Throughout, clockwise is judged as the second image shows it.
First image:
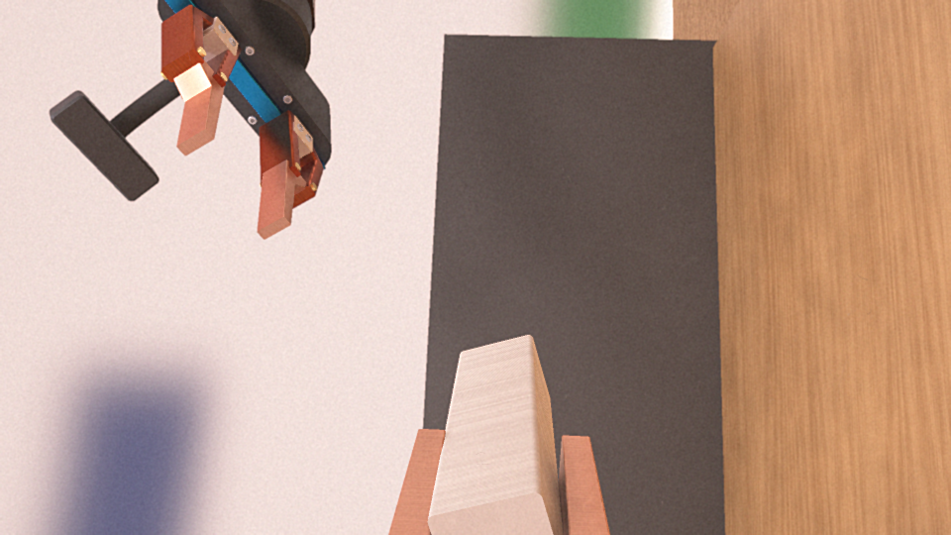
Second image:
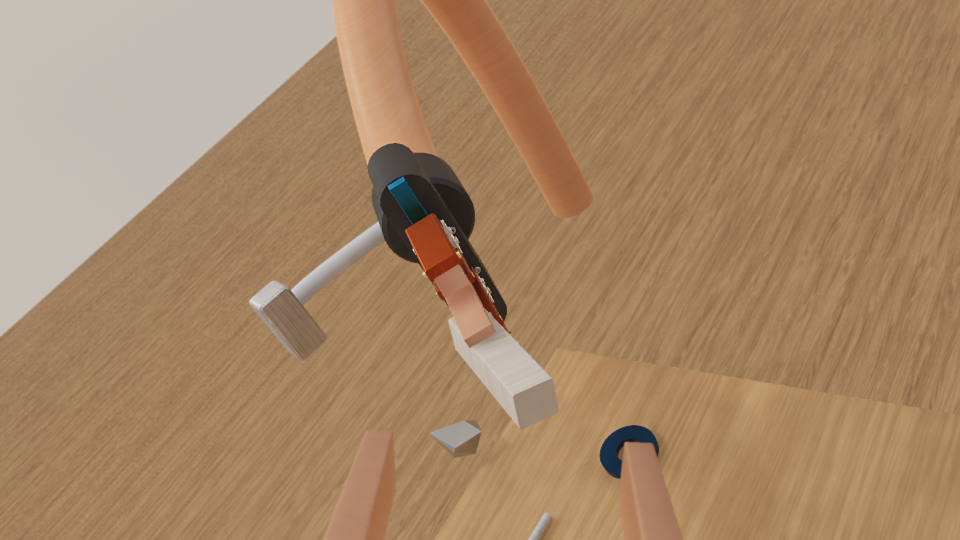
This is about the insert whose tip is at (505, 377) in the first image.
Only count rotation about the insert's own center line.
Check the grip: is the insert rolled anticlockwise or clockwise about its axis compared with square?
clockwise

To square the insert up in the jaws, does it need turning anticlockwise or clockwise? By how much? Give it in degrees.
anticlockwise, 17.4 deg
